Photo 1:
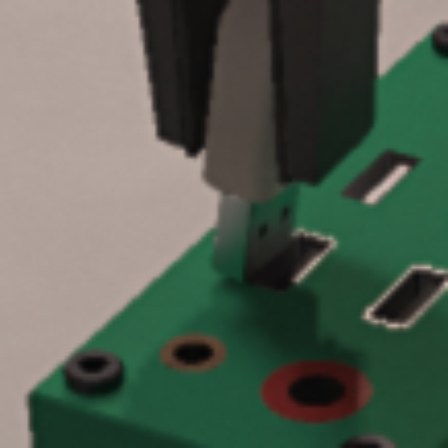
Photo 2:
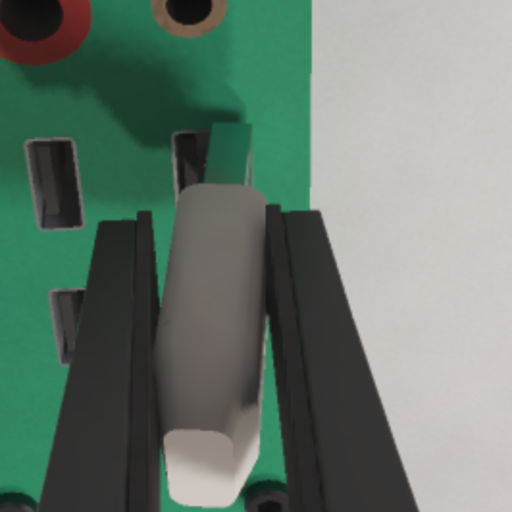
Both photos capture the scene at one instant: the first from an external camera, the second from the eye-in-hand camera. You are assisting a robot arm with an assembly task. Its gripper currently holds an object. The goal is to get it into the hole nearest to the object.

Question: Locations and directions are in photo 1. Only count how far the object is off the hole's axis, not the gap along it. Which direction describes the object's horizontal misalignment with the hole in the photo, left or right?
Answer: Left

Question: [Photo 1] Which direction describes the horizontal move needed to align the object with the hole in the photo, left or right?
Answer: Right

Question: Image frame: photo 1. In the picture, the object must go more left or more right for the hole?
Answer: More right

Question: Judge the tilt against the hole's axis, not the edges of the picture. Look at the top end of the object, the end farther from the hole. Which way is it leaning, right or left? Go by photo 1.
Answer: Right
